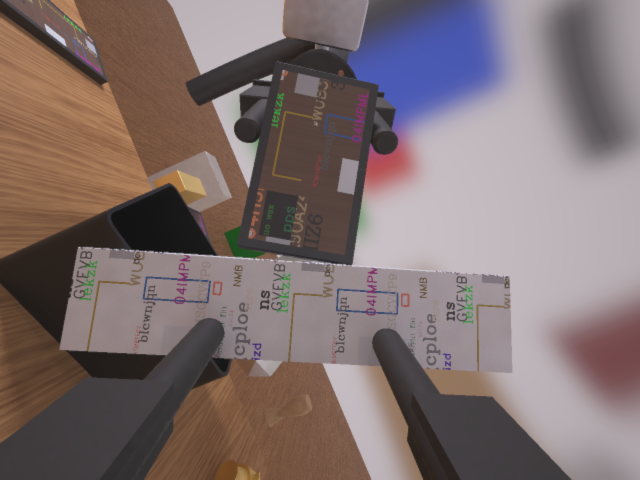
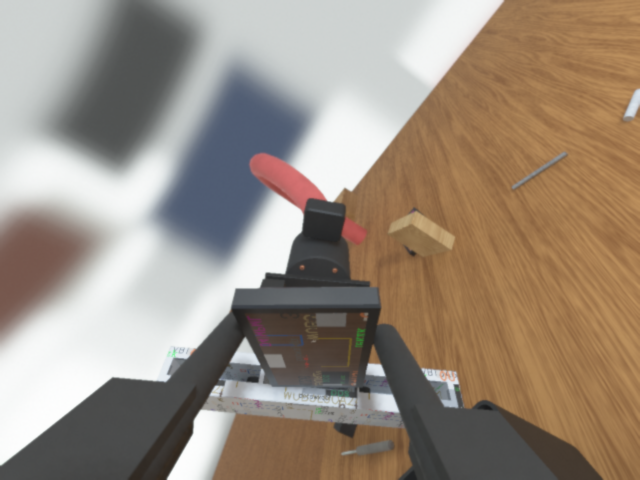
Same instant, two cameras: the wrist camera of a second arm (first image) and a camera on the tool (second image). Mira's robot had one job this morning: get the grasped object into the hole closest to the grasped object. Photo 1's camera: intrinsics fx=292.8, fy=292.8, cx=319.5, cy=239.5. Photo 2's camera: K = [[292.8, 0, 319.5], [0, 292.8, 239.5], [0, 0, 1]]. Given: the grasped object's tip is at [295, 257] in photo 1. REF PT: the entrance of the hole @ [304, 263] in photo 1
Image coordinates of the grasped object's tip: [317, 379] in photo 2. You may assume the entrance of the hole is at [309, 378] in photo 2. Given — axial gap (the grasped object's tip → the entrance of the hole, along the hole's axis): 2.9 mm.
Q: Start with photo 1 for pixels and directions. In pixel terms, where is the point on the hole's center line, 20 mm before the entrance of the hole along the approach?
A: [307, 224]

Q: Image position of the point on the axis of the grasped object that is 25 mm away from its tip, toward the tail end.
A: [303, 210]

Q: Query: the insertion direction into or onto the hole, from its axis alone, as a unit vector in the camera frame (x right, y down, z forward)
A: [-0.06, 0.99, -0.14]

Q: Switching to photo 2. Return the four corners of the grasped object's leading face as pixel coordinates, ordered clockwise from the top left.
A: [275, 373], [359, 374], [360, 386], [273, 385]

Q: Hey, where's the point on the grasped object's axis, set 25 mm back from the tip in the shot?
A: [315, 366]

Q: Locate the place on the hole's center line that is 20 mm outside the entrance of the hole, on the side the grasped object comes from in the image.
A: [310, 368]

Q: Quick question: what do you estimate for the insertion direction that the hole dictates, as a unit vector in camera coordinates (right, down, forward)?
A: [-0.06, 0.67, 0.74]

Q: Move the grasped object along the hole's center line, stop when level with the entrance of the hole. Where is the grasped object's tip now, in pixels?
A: [316, 381]

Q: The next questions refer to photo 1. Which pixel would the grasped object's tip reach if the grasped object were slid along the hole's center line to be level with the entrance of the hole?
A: [294, 263]

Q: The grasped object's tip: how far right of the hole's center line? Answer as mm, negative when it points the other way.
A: -4.9

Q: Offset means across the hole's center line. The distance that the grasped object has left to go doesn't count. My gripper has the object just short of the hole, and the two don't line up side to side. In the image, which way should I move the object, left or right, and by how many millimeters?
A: Right, 4.9 mm

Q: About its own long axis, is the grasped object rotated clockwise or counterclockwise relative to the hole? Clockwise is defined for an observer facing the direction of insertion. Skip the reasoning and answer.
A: counterclockwise

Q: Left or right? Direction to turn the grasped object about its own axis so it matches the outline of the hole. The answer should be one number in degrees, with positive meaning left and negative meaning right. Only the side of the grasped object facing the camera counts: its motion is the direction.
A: 3

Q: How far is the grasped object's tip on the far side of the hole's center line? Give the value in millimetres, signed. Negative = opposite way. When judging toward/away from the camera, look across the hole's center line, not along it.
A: 1.4

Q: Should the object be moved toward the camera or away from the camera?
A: toward the camera

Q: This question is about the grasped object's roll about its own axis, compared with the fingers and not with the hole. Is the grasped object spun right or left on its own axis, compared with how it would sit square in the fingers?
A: right

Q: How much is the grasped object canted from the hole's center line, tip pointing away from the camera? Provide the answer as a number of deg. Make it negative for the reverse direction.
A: 0

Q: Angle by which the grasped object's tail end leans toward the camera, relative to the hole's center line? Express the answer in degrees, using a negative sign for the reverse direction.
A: 0
